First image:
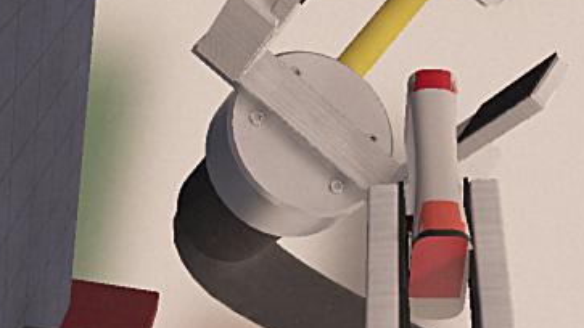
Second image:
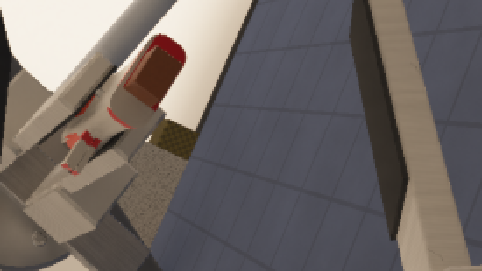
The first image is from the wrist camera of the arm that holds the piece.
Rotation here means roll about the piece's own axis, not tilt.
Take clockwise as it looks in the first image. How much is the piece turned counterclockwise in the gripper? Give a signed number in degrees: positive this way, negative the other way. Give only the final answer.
-6.6
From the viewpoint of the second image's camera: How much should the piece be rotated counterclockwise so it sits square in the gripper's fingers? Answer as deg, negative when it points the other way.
-6.6
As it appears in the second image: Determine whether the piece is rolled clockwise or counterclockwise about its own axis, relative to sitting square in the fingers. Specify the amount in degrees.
counterclockwise, 6.6 degrees
